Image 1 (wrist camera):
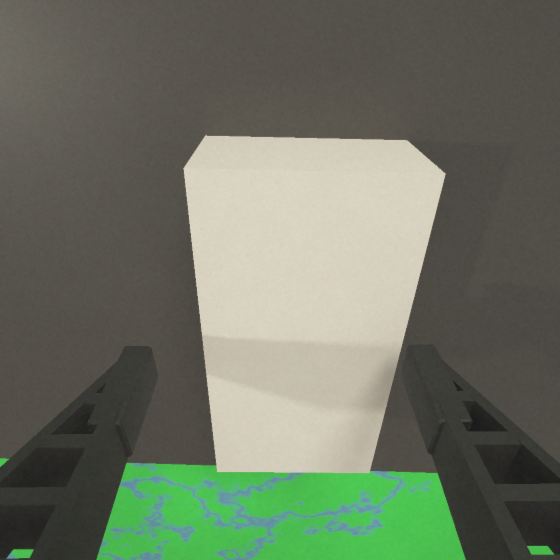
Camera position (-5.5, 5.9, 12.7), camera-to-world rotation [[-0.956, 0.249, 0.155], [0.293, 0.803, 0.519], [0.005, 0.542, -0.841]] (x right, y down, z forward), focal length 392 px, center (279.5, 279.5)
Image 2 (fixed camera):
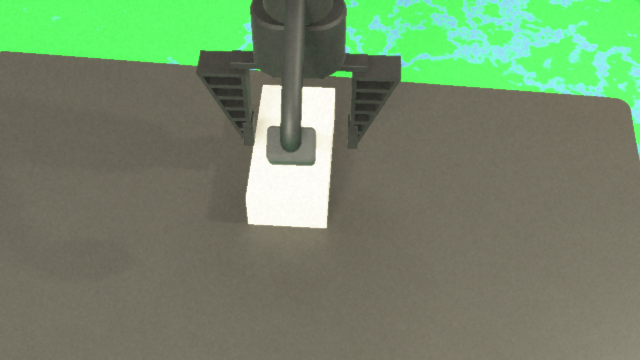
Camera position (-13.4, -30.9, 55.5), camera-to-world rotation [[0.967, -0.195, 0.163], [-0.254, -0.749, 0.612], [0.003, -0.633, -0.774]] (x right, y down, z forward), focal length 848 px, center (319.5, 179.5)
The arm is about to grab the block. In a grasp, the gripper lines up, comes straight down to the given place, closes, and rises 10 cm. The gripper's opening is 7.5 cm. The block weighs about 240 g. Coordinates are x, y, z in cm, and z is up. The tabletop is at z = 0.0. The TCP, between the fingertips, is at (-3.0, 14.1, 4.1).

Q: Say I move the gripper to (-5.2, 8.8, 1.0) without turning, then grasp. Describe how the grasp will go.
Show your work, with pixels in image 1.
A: Open fingertips: (167, 144) and (426, 142)
Their height above the table: 1.0 cm
Way in: clear.
The fingers overlap it by 2.3 cm from their tips.
Width at the pads: 6.2 cm
Once gripped, the pads press on it head-on.
Weight: about 240 g
Center of mass: (299, 328), 6.3 cm horizontally from the middle of where it's gripped
The pads can hold that.
Answer: It's held firmly, and lifts cleanly.

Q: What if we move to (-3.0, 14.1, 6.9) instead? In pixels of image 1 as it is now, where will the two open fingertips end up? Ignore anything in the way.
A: (125, 445) and (434, 443)

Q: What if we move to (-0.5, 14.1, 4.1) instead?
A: (81, 379) and (321, 378)

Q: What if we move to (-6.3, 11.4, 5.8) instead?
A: (212, 302) and (558, 299)
